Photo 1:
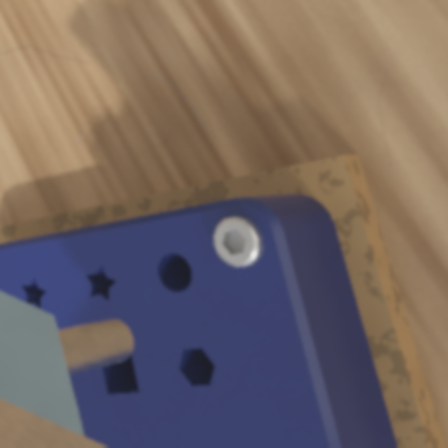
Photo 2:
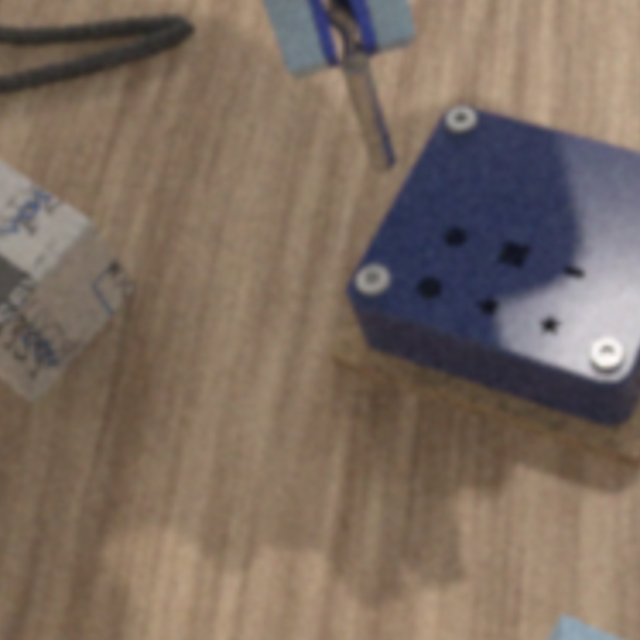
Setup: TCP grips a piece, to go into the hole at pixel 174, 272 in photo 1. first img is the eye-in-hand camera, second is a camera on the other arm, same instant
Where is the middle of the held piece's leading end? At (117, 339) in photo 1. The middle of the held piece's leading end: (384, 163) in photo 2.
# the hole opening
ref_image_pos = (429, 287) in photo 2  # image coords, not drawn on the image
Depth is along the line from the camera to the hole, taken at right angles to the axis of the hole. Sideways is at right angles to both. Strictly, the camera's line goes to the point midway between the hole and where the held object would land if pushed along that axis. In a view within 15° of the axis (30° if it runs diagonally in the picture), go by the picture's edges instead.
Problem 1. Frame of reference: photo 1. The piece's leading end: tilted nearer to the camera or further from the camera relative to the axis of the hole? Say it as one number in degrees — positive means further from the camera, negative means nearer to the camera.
1
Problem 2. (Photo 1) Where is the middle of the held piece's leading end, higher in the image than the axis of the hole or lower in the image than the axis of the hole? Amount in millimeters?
Lower, 6.3 mm
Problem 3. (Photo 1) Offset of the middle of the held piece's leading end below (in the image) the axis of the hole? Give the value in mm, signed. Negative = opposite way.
6.3
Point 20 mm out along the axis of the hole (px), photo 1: (91, 285)
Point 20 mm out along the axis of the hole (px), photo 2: (412, 226)
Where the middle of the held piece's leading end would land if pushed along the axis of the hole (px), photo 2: (409, 252)
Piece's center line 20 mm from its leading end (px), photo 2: (361, 86)
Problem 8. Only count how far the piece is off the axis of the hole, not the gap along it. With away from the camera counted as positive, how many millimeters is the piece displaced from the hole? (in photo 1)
-6.7 mm
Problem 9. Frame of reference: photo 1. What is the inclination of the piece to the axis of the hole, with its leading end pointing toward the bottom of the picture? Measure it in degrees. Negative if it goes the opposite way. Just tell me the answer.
0
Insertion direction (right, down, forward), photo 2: [0.06, 0.47, 0.88]
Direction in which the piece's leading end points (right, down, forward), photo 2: [0.06, 0.47, 0.88]
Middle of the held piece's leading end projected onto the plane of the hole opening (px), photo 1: (233, 313)
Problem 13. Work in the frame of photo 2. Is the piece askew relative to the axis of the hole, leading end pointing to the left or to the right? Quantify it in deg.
0°
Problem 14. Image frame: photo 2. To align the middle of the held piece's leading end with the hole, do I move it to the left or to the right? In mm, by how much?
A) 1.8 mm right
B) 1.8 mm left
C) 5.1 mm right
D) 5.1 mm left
A
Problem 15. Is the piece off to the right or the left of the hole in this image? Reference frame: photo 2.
The left
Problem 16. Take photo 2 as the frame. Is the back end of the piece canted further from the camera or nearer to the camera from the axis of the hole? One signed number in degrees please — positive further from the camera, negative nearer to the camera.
1
